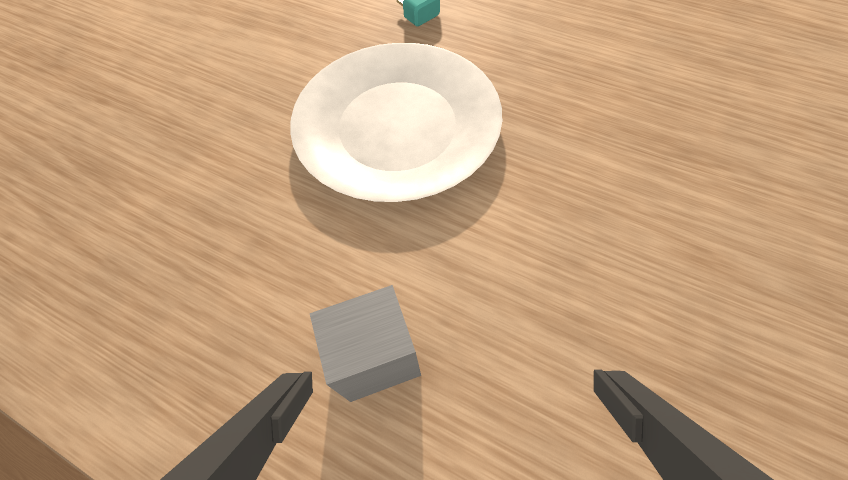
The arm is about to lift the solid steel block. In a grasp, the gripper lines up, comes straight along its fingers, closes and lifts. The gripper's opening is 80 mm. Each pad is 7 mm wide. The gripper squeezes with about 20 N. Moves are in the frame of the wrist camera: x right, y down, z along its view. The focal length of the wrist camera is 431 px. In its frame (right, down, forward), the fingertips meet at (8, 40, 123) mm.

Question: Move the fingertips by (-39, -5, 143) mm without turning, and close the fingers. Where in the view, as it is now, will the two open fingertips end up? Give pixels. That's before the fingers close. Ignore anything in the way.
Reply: (309, 298) and (437, 296)

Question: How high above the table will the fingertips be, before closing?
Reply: 76 mm

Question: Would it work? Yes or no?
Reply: No

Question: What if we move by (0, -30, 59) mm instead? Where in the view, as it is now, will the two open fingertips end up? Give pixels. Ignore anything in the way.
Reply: (348, 266) and (538, 263)

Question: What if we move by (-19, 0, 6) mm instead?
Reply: (255, 375) and (521, 373)

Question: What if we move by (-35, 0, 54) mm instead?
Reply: (262, 338) and (455, 336)

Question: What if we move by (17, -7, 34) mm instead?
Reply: (382, 331) and (602, 329)

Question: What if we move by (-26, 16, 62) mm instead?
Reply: (289, 372) and (475, 370)

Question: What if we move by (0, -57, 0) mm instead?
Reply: (312, 183) and (592, 176)

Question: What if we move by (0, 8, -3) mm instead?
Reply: (310, 414) and (596, 413)

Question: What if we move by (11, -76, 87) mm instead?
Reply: (381, 167) and (545, 163)
